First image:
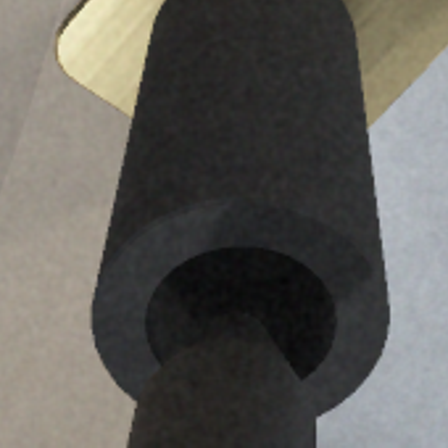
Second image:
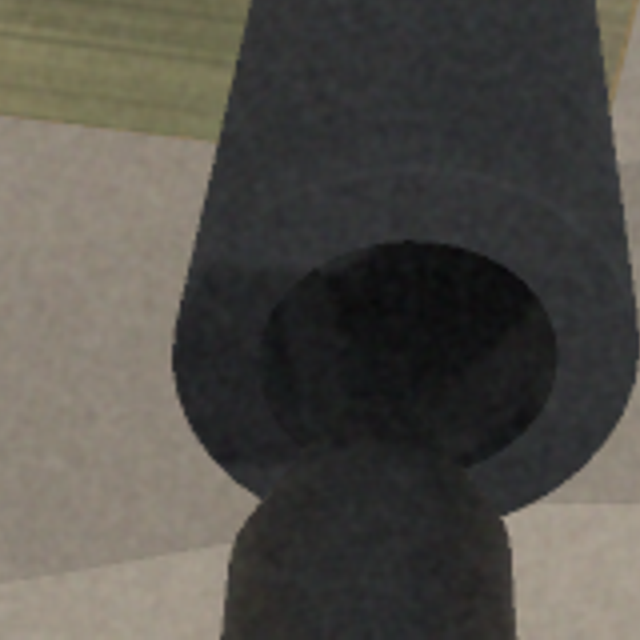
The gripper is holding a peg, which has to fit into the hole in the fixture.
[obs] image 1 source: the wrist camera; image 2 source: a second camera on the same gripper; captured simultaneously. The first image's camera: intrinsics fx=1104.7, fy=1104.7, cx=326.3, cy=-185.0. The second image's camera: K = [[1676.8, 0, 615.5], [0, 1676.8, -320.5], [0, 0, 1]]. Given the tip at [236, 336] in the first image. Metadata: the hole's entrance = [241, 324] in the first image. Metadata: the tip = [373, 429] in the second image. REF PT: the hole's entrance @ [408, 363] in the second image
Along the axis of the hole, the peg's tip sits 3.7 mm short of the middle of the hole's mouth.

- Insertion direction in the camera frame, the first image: [-0.04, -0.33, 0.94]
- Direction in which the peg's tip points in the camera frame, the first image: [0.02, -0.33, 0.94]
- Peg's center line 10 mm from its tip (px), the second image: [370, 582]
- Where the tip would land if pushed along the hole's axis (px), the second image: [377, 382]
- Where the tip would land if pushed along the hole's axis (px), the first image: [238, 304]
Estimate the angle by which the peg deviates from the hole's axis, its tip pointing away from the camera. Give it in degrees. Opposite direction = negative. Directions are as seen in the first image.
-1
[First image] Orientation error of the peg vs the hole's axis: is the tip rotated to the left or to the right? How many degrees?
Right, 4°
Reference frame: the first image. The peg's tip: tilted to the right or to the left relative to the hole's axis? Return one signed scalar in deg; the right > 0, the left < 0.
4
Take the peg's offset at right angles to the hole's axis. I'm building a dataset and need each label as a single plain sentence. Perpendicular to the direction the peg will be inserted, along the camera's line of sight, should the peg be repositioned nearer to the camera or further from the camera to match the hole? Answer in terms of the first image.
It should be repositioned further from the camera.
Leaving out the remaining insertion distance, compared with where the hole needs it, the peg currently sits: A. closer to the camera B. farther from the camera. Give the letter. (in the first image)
A
